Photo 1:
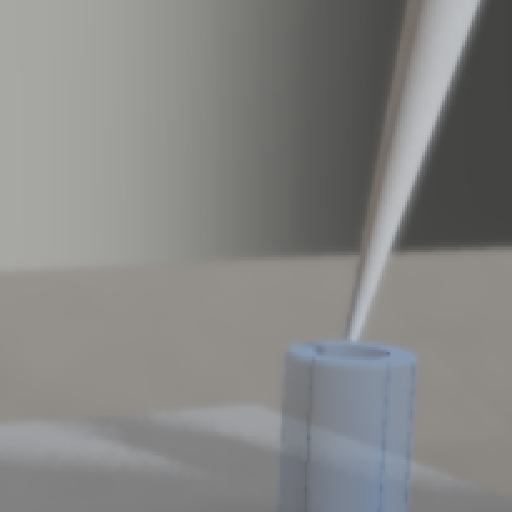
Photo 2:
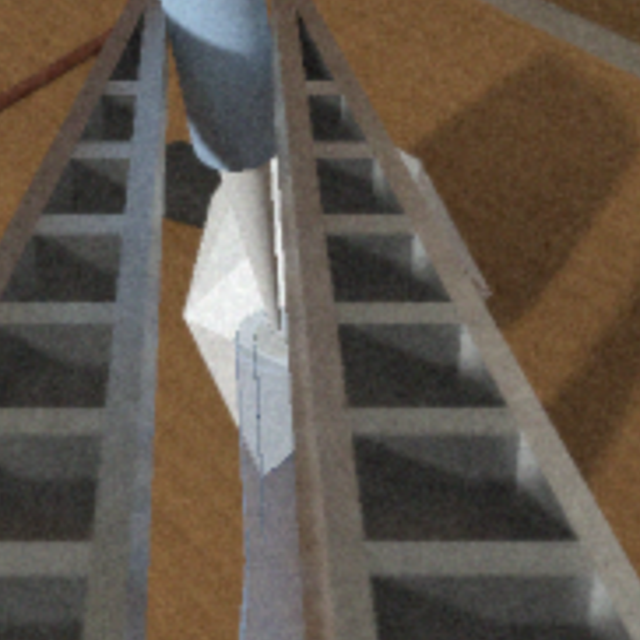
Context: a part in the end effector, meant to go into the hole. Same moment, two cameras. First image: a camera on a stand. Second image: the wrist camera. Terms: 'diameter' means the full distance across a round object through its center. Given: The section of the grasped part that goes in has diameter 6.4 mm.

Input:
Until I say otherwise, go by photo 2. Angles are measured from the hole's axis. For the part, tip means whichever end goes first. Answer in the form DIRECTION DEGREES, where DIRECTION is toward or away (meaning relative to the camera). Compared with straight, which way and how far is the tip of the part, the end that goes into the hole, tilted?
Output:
away 12.4
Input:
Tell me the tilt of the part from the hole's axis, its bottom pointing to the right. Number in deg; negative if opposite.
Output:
5.3
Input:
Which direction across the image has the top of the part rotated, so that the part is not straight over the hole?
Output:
Left
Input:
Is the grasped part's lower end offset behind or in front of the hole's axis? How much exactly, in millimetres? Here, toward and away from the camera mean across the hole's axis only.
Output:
0.0 mm
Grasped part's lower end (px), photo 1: (350, 337)
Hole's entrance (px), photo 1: (350, 351)
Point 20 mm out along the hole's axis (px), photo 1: (362, 128)
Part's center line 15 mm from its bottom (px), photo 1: (394, 178)
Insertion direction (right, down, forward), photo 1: [-0.04, 0.97, 0.23]
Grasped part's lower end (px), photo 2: (276, 327)
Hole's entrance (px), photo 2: (281, 336)
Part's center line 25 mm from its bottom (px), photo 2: (251, 196)
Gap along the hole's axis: 1.4 mm
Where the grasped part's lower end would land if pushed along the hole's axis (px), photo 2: (276, 336)
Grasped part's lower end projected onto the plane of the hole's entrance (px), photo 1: (349, 352)
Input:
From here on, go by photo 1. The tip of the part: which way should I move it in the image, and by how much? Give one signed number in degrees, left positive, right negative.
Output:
-11.7°
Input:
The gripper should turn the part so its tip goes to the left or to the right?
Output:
So the tip goes to the right.
